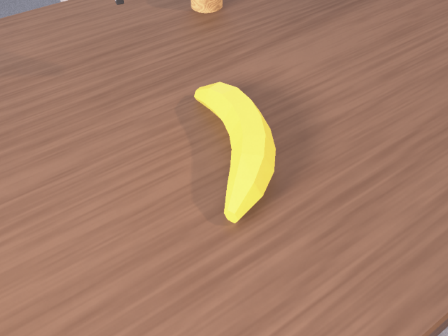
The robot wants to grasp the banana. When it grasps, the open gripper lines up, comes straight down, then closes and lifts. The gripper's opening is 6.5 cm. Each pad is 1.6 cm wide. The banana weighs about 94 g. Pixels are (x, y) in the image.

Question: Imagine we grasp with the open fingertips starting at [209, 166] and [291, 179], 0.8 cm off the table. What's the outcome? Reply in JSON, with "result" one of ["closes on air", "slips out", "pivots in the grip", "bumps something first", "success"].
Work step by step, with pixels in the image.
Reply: Way in: clear.
The fingers overlap it by 2.1 cm from their tips.
Width at the pads: 3.4 cm
Once gripped, the pads press on it about 5° from head-on.
Weight: about 94 g
Center of mass: [241, 134], 4.1 cm horizontally from the middle of where it's gripped
The pads can hold that.
Answer: {"result": "success"}
